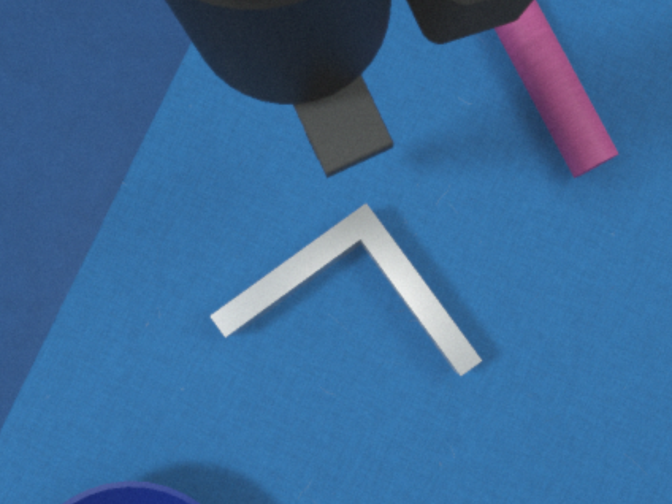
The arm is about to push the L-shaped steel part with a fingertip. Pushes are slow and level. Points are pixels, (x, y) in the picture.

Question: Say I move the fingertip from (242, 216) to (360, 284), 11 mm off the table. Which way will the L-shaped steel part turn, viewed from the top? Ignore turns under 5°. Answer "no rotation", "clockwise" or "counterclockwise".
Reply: no rotation
